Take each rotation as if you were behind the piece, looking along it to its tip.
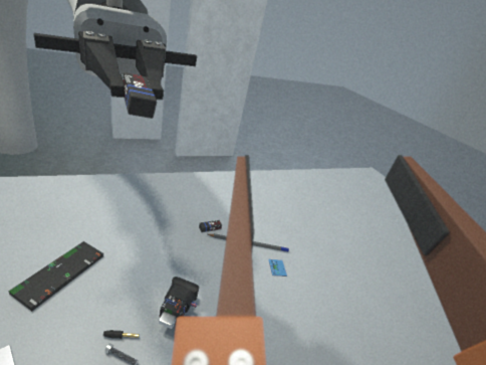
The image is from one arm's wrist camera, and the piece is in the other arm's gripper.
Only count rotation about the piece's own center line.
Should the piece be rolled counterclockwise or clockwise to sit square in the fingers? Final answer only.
clockwise
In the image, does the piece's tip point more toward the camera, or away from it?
toward
